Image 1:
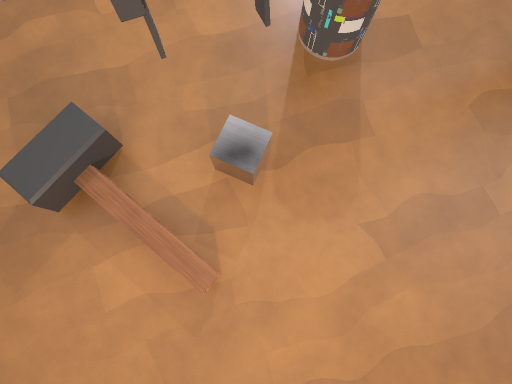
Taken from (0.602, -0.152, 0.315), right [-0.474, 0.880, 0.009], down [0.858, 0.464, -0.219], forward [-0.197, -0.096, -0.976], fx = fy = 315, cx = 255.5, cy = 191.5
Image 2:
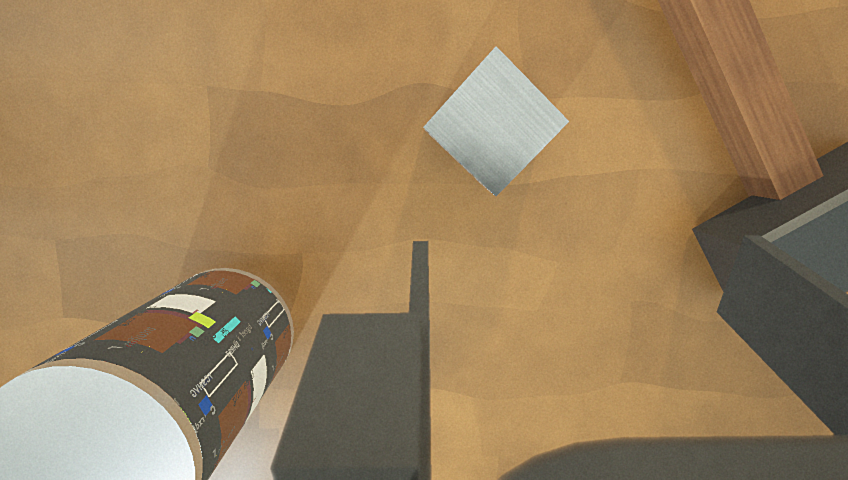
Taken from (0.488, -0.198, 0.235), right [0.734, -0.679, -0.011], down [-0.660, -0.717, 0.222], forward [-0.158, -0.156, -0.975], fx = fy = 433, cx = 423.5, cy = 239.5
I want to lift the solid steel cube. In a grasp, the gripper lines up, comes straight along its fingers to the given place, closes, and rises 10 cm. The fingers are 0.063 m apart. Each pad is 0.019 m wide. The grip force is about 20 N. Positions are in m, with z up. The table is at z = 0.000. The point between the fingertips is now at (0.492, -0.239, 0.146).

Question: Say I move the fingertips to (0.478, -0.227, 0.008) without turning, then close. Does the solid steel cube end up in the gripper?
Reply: No

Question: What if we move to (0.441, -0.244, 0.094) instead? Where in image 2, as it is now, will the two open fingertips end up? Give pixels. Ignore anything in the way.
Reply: (329, 336) and (509, 333)

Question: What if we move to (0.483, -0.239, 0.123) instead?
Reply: (403, 273) and (638, 270)

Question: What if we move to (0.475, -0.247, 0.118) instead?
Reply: (402, 306) and (623, 303)

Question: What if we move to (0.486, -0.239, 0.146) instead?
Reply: (405, 297) and (700, 293)

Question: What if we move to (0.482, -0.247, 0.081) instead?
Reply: (422, 255) and (594, 252)

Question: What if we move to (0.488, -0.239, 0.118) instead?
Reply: (416, 257) and (643, 253)
